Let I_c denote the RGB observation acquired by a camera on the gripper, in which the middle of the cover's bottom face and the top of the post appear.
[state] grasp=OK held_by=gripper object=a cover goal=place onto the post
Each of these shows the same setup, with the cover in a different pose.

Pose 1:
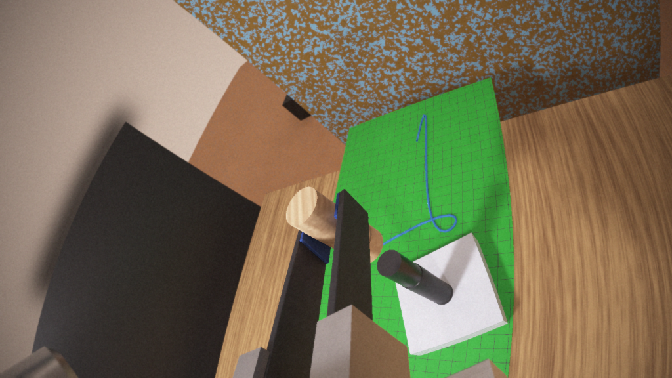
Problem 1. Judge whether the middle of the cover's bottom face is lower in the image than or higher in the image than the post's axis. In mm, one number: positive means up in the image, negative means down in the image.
2.0
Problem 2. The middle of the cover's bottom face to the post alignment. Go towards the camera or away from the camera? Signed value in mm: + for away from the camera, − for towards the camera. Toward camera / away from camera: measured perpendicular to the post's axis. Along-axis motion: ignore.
-0.8
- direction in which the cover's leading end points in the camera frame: [0.63, 0.47, 0.61]

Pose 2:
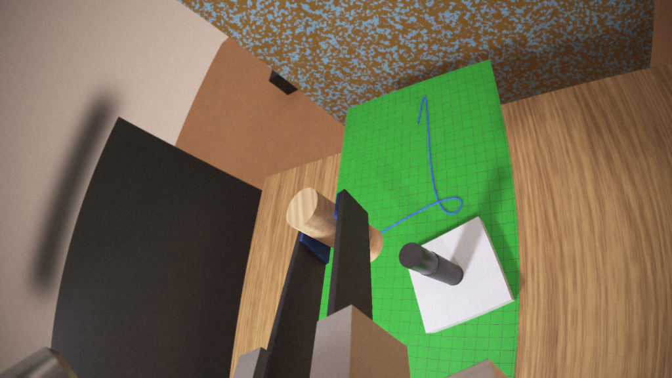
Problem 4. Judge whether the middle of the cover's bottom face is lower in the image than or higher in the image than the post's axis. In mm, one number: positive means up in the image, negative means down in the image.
-6.4
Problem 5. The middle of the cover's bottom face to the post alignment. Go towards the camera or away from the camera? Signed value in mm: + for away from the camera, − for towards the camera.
-4.8
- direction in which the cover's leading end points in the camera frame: [0.63, 0.45, 0.63]

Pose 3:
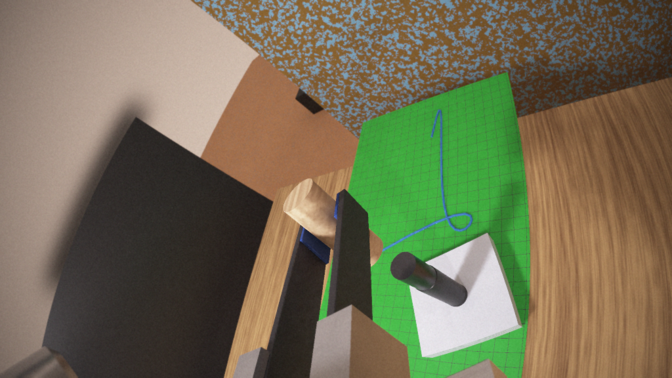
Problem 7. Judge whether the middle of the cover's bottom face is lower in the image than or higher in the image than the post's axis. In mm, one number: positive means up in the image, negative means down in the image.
-4.4
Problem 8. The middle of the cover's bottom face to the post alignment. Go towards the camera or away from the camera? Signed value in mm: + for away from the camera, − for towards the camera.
-5.9
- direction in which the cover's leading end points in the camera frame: [0.67, 0.62, 0.42]
